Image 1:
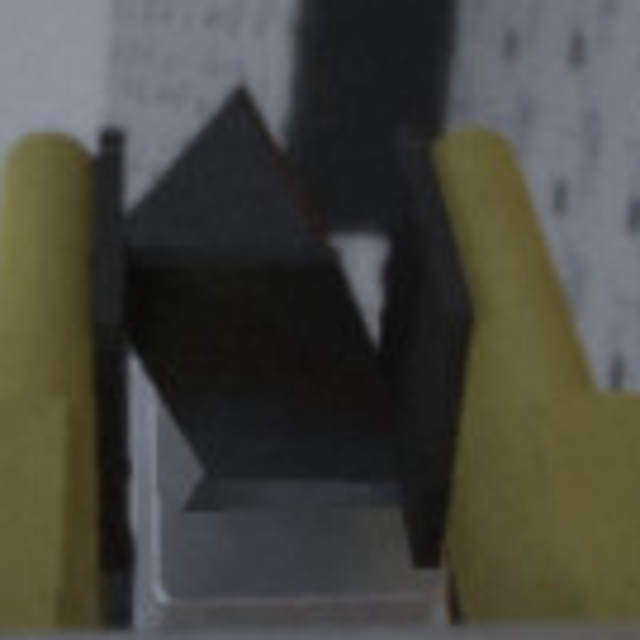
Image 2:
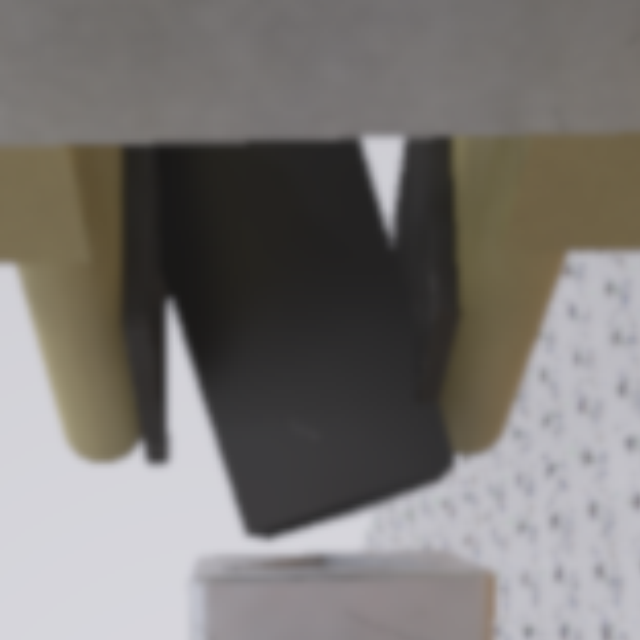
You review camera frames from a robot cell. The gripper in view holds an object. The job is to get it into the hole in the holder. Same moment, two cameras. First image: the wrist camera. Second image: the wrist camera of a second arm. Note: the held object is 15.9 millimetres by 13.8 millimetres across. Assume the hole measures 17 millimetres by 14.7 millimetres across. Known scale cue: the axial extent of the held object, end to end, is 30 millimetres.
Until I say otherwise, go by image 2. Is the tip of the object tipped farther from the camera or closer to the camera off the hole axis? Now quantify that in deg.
Closer, 4 deg
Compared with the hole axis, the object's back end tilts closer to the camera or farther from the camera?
Farther
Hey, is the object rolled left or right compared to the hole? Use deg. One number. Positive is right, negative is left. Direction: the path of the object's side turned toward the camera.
-11
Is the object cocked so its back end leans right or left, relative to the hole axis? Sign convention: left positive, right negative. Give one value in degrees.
17
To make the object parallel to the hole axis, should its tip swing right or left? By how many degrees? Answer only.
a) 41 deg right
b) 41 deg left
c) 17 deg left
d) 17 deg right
c
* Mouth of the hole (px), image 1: (293, 447)
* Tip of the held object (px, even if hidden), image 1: (325, 429)
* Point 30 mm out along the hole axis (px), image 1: (329, 246)
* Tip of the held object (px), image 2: (359, 511)
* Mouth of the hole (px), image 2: (331, 562)
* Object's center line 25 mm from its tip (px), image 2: (255, 171)
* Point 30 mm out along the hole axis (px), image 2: (329, 125)
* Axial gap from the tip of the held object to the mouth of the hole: 3.7 mm
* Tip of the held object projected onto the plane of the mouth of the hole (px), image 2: (359, 561)
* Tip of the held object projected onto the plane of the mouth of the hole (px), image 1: (321, 449)
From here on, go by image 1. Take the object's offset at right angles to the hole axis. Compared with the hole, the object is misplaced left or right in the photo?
Right
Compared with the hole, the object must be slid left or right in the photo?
Left
